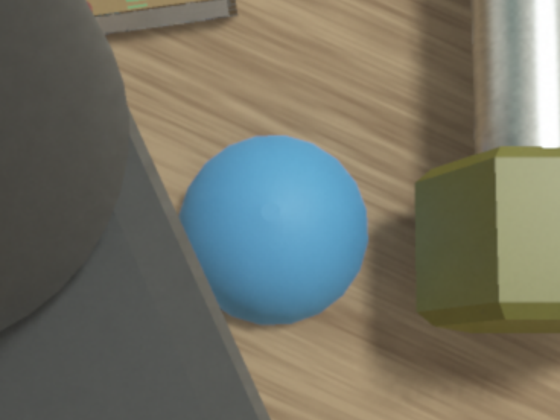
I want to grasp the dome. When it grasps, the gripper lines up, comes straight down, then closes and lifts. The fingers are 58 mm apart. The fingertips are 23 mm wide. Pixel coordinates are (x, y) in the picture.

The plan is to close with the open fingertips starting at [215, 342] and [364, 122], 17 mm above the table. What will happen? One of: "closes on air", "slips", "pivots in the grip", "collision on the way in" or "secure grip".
slips
